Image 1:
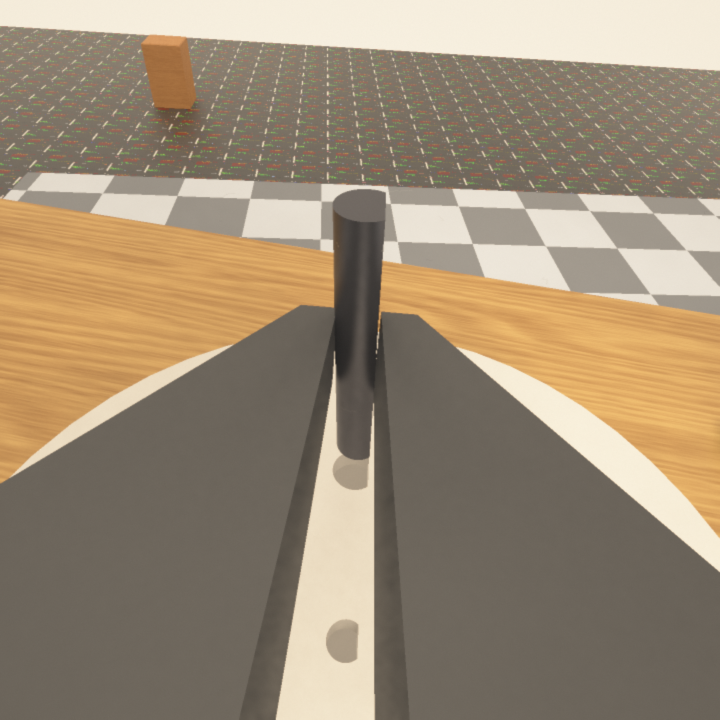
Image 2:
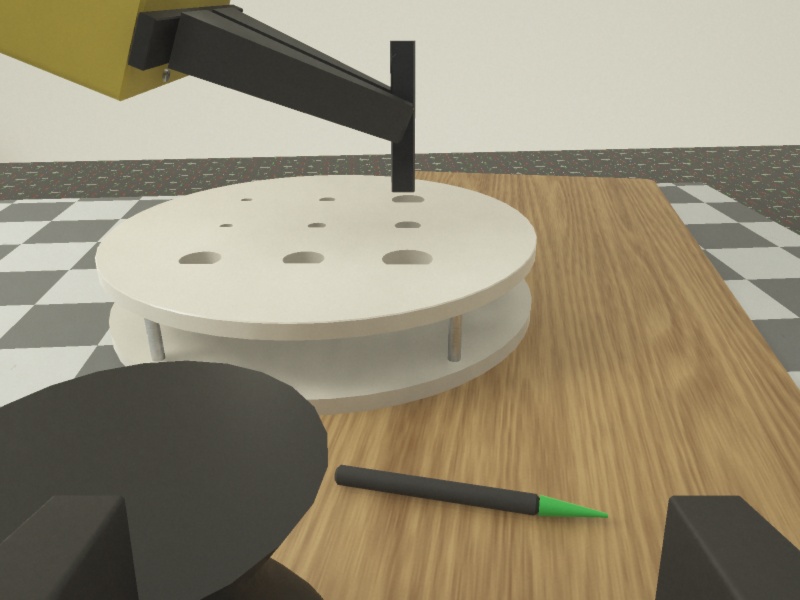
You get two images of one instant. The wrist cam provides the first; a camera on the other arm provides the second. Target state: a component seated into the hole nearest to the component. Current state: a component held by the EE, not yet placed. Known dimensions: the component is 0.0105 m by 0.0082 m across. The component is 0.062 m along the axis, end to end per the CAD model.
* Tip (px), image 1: (358, 441)
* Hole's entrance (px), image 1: (354, 470)
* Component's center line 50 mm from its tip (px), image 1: (364, 270)
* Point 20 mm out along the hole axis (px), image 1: (359, 425)
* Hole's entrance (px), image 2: (407, 225)
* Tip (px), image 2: (403, 191)
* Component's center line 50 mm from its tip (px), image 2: (402, 72)
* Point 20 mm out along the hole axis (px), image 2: (407, 182)
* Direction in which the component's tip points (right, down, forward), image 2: [0.00, 0.92, 0.39]
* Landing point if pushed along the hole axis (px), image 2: (403, 225)
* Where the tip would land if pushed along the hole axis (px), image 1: (354, 476)
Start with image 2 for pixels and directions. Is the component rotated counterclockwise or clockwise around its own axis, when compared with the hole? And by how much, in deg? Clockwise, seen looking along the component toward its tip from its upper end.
Clockwise, 0.8°
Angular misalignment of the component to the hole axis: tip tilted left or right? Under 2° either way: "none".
none
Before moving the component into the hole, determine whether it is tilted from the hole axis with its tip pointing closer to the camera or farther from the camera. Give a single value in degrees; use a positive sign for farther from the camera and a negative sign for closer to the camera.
-2.2
